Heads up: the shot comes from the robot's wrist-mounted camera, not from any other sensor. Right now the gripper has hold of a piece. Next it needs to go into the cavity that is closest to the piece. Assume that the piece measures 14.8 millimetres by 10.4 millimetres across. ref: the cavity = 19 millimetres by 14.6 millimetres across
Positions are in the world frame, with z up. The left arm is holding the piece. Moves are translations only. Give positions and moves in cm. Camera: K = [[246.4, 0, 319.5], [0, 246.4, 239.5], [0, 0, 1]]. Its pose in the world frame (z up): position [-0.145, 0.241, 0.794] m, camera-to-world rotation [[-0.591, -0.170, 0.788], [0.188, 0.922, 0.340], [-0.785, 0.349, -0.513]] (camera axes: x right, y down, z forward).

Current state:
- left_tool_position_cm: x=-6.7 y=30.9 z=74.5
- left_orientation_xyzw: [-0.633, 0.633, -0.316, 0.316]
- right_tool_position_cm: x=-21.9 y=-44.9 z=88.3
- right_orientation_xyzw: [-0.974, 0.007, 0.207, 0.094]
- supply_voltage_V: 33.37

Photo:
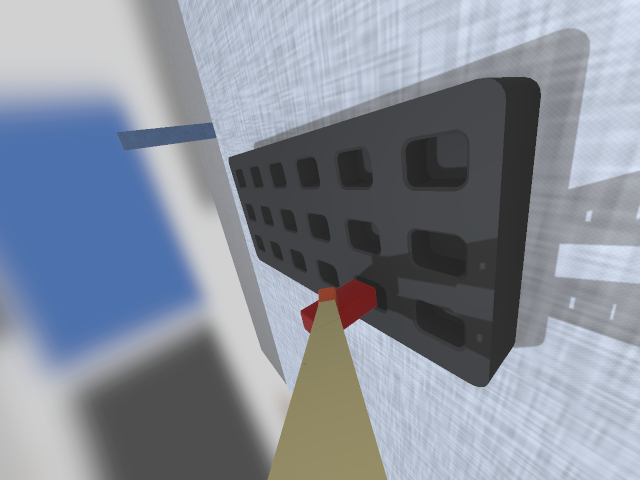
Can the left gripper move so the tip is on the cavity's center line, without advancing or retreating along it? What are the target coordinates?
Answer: x=-6.8 y=31.1 z=74.5

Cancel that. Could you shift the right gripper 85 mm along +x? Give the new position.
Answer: x=-13.4 y=-44.9 z=88.3
